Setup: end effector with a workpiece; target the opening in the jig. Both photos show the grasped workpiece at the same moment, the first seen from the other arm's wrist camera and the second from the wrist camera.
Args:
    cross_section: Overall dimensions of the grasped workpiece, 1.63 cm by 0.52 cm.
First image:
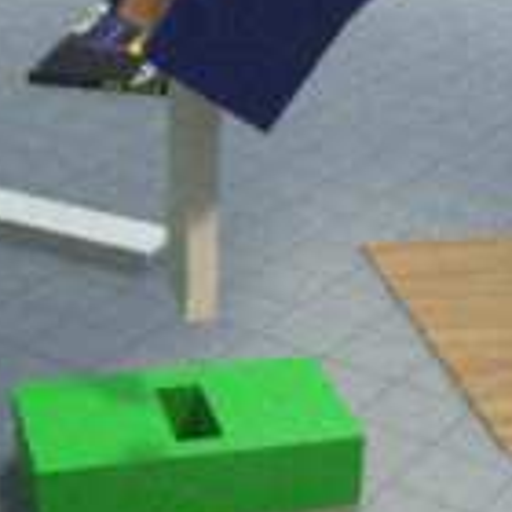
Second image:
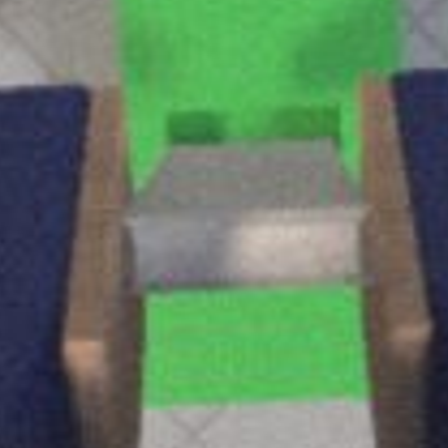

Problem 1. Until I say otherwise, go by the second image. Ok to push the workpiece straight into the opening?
Yes. It's lined up and straight, so push it straight in.
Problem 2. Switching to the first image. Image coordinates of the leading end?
(190, 305)
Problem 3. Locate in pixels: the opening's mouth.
(188, 412)
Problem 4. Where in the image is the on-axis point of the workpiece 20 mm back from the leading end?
(192, 200)
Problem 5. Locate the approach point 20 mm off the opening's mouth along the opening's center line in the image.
(189, 315)
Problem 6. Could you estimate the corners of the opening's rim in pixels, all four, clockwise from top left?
(153, 389), (199, 384), (225, 436), (176, 442)
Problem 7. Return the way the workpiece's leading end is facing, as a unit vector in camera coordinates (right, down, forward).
[-0.04, 0.87, 0.50]
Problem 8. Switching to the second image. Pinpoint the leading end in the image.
(251, 167)
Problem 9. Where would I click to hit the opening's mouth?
(254, 147)
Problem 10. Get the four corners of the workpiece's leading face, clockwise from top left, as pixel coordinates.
(179, 154), (321, 148), (323, 179), (180, 186)
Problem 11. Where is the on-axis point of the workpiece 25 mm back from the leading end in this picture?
(249, 195)
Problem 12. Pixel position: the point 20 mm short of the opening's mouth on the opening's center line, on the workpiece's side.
(253, 164)
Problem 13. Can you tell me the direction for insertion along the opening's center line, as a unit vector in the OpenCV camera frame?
[-0.01, -0.01, 1.00]
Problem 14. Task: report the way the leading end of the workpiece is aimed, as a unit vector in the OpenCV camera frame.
[-0.01, -0.01, 1.00]
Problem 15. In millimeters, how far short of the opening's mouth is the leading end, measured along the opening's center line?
22.2 mm
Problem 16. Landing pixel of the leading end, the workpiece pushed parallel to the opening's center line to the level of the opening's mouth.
(252, 148)
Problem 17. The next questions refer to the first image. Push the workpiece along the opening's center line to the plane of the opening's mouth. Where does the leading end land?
(189, 412)
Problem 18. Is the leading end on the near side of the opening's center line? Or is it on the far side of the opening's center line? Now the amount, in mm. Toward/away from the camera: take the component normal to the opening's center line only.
0.2 mm to the near side
